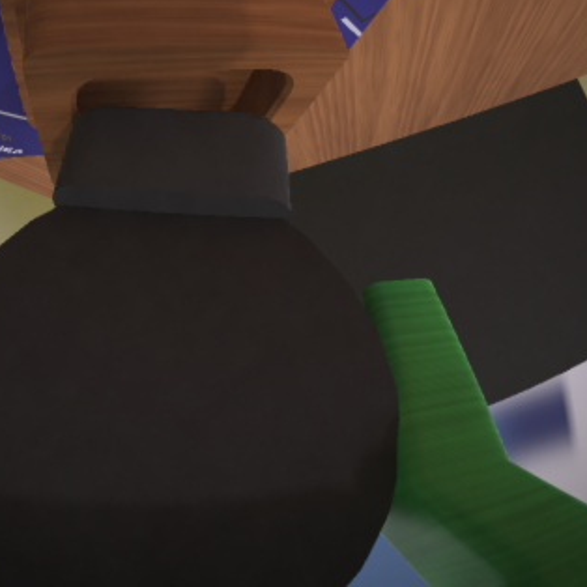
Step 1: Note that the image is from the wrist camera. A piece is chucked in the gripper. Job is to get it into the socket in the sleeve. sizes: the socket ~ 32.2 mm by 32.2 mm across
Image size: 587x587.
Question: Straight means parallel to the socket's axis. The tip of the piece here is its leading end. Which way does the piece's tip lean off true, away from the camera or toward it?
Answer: Away

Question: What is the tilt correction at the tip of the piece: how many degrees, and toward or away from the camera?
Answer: 13.3° toward the camera

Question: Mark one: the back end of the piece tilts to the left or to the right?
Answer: left

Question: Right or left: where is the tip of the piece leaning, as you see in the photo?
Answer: right

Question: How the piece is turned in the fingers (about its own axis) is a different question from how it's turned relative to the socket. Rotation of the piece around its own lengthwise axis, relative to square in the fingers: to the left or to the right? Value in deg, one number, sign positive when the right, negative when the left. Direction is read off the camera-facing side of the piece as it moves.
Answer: 5.0

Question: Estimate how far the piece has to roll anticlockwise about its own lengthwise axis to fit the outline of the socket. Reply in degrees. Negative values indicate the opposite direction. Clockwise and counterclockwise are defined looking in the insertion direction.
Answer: -10.8

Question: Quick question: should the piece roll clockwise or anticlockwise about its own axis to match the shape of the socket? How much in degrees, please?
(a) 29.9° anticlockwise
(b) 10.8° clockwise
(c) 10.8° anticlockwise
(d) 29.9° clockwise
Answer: b

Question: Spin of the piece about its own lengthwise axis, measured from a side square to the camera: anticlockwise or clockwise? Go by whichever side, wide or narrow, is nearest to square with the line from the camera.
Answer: anticlockwise

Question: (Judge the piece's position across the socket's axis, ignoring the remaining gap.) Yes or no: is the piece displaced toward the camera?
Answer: No
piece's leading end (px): (180, 169)
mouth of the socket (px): (176, 129)
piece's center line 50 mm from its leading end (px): (159, 494)
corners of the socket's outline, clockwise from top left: (75, 79), (300, 72), (239, 159), (83, 173)
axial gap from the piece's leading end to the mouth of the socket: 6.2 mm
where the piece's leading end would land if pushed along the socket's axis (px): (174, 135)
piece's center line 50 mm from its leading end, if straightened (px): (246, 470)
